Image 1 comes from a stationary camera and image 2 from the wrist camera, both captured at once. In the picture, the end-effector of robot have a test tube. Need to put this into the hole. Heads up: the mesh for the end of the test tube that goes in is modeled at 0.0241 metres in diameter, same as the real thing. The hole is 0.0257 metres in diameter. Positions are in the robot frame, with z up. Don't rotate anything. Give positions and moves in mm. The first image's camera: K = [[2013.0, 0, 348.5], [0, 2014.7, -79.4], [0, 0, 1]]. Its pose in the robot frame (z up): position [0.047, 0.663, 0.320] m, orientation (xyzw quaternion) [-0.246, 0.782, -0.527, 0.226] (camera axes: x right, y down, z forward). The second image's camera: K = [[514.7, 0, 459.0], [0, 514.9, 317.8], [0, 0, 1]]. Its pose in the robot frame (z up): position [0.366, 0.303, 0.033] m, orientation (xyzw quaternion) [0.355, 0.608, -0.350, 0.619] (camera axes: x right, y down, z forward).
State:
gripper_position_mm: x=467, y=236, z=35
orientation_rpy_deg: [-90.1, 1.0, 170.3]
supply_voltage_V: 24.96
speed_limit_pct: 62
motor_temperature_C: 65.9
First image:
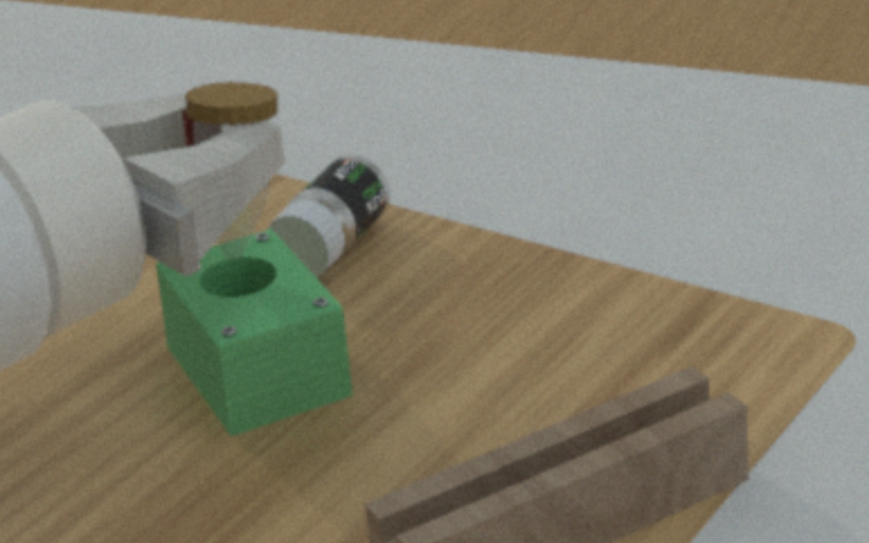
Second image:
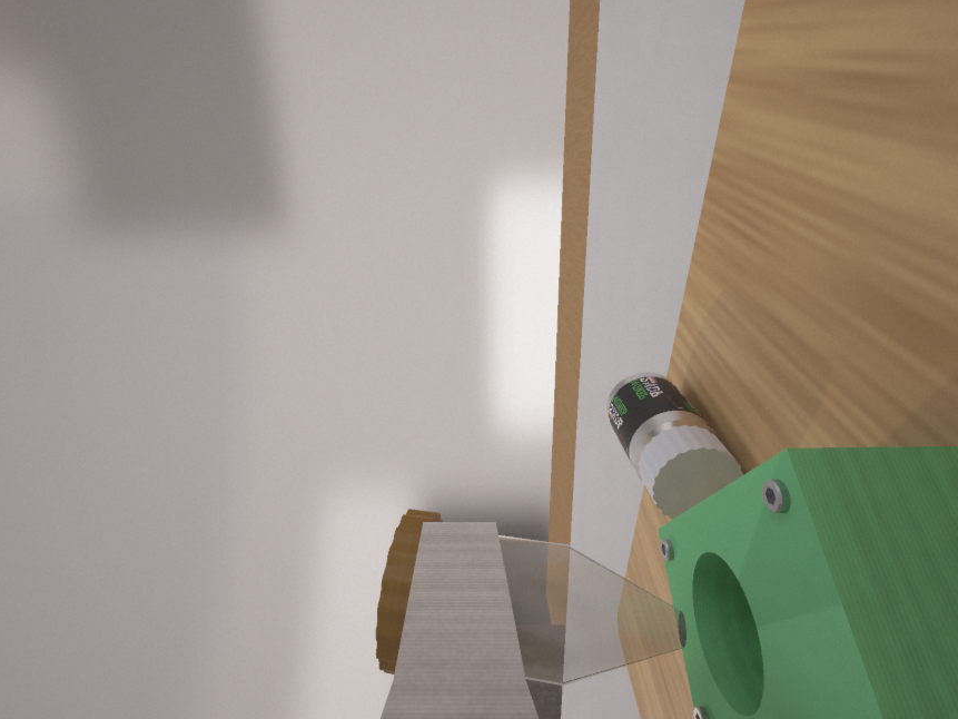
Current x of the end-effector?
467 mm
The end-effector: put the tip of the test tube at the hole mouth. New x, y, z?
x=465, y=237, z=28
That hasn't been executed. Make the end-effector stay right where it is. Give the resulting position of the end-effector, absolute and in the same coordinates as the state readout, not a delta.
x=467, y=236, z=35
